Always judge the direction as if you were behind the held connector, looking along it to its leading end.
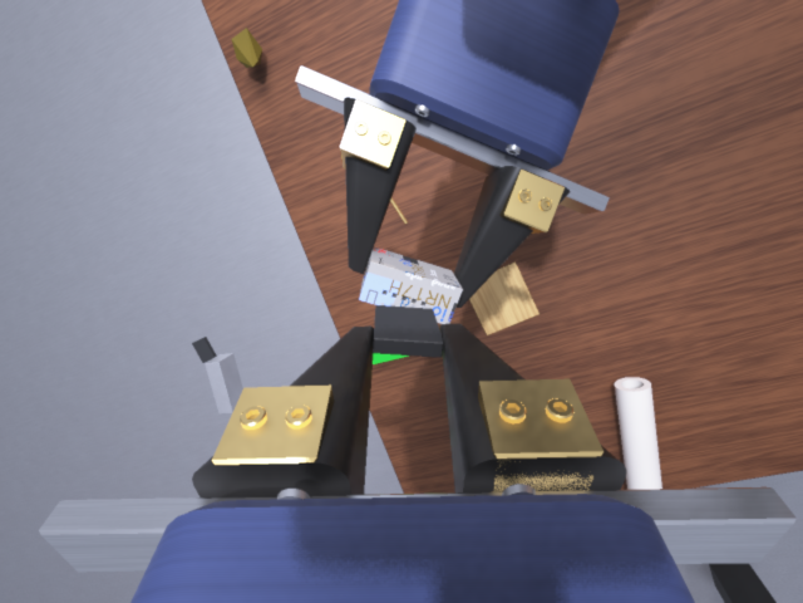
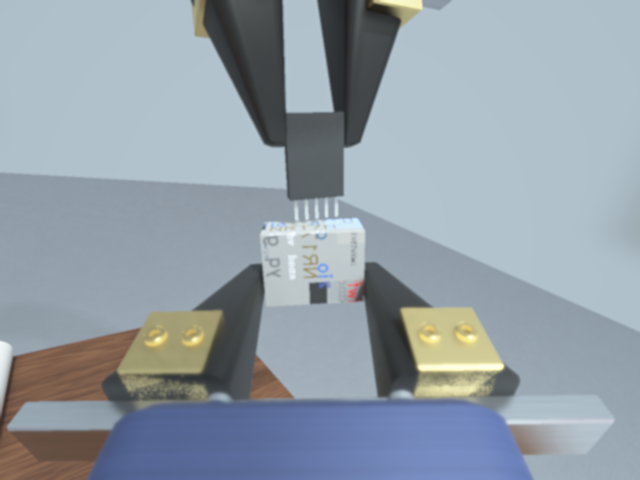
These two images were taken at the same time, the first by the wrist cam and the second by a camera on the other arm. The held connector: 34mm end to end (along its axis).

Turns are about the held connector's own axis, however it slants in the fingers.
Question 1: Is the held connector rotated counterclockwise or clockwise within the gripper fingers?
clockwise

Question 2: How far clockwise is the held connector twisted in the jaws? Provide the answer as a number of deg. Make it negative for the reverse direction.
7
